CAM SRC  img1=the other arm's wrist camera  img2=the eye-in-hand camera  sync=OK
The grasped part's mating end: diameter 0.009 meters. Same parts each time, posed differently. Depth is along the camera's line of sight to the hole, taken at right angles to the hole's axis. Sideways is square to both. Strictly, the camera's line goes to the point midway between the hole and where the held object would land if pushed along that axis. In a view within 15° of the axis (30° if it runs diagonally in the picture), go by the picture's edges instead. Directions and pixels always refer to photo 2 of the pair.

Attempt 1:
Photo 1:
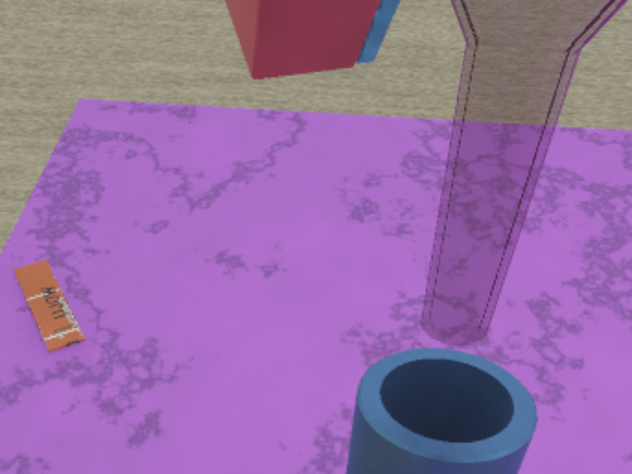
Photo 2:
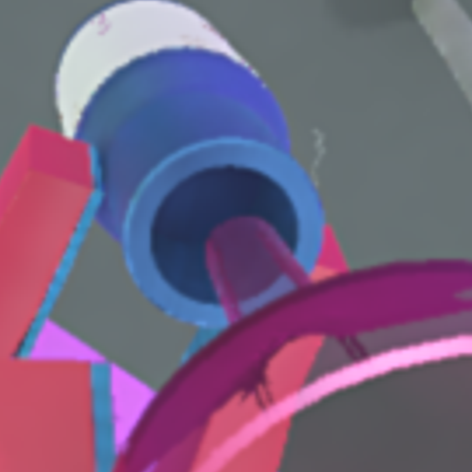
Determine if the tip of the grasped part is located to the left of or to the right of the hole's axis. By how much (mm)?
Right, 0.9 mm
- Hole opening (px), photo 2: [224, 236]
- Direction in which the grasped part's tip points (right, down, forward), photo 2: [0.00, -0.35, 0.94]
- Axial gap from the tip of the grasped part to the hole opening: 9.0 mm

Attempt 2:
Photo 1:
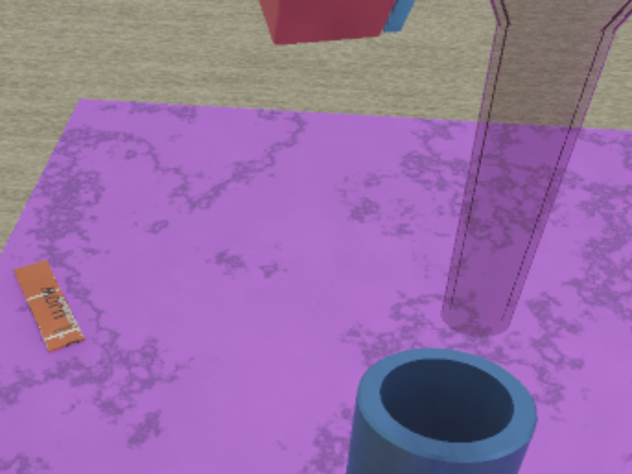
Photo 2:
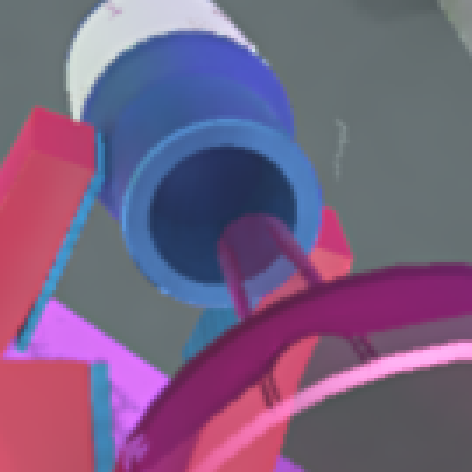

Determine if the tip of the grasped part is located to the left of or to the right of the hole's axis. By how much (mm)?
Right, 1.5 mm
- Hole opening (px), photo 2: [222, 217]
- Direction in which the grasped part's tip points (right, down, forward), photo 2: [0.03, -0.36, 0.93]
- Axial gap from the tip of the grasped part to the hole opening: 10.6 mm
